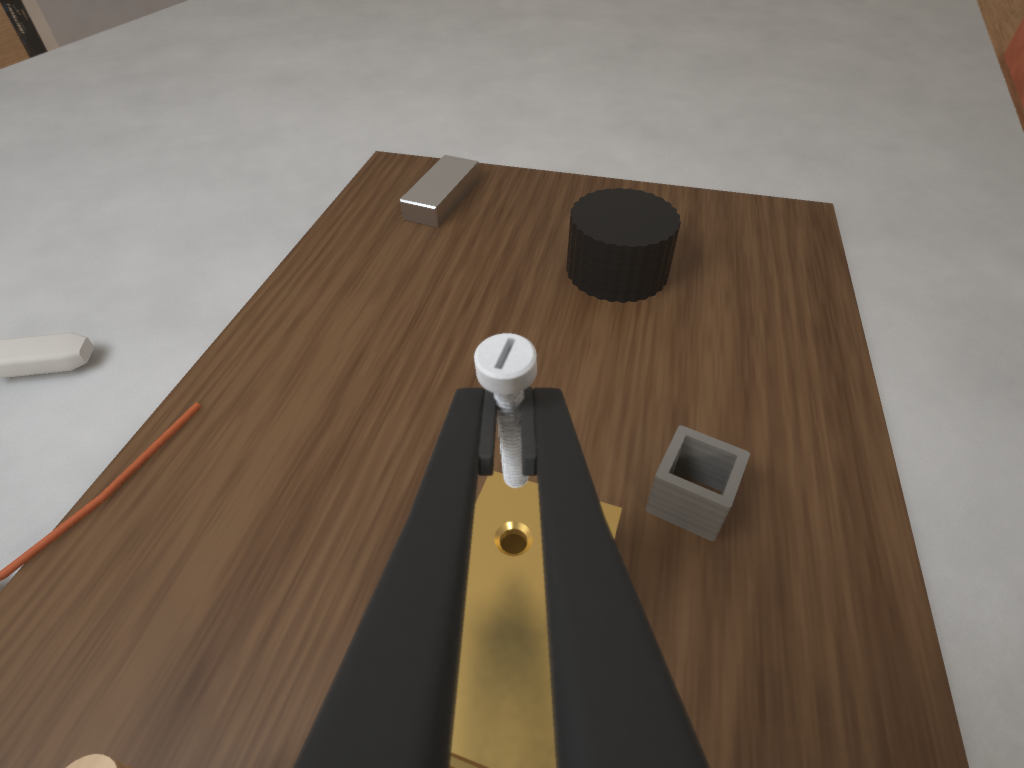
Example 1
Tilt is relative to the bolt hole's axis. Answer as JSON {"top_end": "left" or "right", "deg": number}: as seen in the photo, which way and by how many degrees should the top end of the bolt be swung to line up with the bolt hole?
{"top_end": "right", "deg": 3}
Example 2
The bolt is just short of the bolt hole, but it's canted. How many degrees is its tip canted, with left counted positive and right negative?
-3°
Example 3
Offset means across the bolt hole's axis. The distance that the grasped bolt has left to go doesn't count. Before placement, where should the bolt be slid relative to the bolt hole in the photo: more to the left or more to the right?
It should be slid more to the left.
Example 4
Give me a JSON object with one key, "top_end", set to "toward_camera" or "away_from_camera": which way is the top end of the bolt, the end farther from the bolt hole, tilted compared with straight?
{"top_end": "toward_camera"}
